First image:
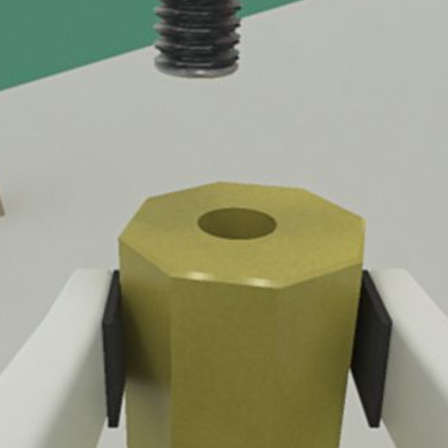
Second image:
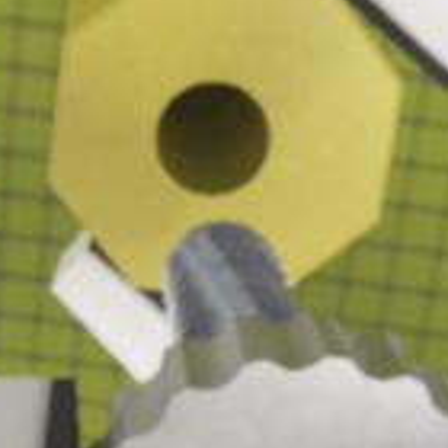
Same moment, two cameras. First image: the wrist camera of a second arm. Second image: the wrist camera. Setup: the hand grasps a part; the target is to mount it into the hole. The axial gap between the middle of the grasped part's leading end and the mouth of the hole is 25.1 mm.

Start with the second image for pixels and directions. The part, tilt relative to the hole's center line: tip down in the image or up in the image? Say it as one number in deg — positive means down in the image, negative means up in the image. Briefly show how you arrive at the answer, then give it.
Tip at (222, 276)
30 mm back along its center line: (246, 367)
If it were straight, that would be at (242, 370)
The difference has a component of 3.4 px up in the image
At about 11.31 px/mm, that's 3.4 / 11.31 = 0.3 mm
Its rear end leans asin(0.3 / 30) = 1° that way, so its tip points down in the image
Answer: 1
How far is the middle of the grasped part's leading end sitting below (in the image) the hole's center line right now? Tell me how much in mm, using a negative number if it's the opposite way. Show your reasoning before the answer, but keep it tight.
Tip at (222, 276), hole at (212, 139)
Gap along the axis ≈ 25.1 mm
Pushed straight in, it lands at (209, 216)
Its miss has a component of 77.3 px down in the image
Scale that way ≈ 8.99 px/mm
Offset = 77.3 / 8.99 = 8.6 mm
Answer: 8.6
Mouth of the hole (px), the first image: (237, 223)
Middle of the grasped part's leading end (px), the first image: (196, 68)
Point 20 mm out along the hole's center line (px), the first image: (242, 96)
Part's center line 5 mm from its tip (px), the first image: (197, 30)
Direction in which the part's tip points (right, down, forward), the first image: [-0.03, 0.86, 0.50]
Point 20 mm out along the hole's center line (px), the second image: (223, 178)
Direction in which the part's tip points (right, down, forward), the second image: [-0.04, -0.35, 0.94]
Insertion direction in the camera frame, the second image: [-0.03, -0.36, 0.93]
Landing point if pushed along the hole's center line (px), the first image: (194, 236)
